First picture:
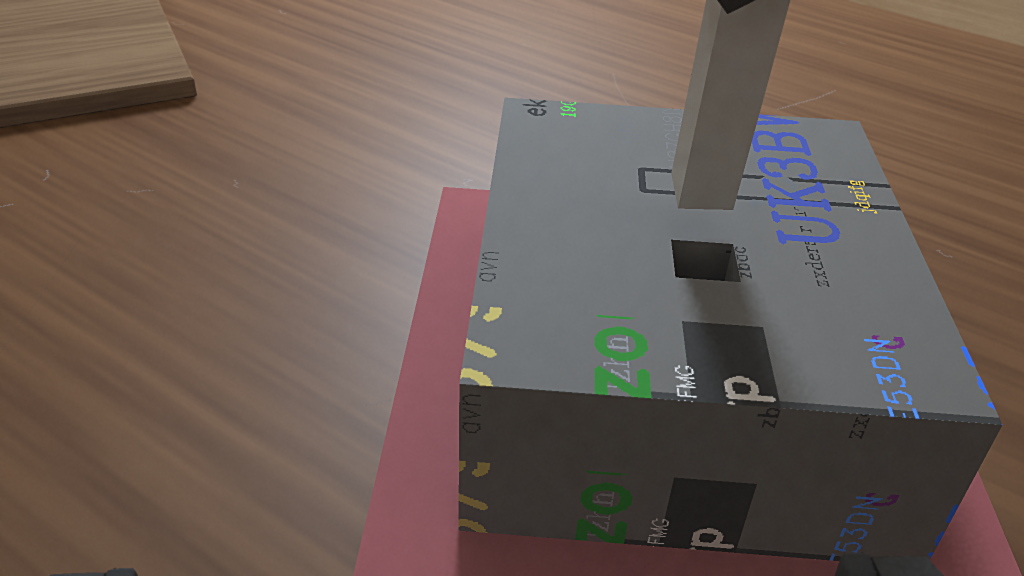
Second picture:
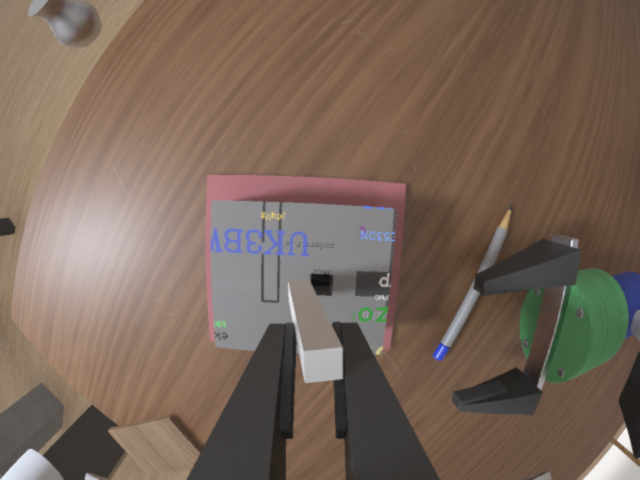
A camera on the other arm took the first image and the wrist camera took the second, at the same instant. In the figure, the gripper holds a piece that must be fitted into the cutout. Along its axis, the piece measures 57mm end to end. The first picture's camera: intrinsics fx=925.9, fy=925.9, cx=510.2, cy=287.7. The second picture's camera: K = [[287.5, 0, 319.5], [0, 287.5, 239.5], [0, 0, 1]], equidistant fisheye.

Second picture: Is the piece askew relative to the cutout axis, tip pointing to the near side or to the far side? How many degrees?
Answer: 0°
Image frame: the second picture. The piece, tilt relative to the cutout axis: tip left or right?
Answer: left
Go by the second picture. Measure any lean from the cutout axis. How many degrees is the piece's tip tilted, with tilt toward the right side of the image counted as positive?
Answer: -7°
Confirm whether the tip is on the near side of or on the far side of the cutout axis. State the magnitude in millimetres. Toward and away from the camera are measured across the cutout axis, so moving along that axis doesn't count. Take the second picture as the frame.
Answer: 0.2 mm to the far side
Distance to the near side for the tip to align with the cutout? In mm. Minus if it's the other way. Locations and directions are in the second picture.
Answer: 0.2
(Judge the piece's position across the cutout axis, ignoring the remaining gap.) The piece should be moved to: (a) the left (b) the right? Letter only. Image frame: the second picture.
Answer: b
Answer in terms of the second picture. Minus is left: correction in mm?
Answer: 9.3 mm
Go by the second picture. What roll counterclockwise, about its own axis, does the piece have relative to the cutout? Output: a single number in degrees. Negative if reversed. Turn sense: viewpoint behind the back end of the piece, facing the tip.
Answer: 4
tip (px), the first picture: (701, 191)
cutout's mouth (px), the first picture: (705, 260)
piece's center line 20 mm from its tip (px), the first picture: (728, 78)
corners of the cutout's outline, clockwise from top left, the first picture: (671, 239), (733, 244), (741, 282), (675, 277)
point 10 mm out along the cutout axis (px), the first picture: (717, 203)
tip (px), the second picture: (298, 289)
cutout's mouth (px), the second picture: (321, 284)
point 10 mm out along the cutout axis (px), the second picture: (322, 291)
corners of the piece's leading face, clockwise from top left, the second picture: (287, 280), (308, 279), (309, 298), (288, 300)
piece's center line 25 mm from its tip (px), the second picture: (306, 312)
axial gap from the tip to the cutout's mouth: 6.2 mm
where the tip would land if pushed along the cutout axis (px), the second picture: (299, 285)
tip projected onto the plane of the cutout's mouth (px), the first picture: (695, 224)
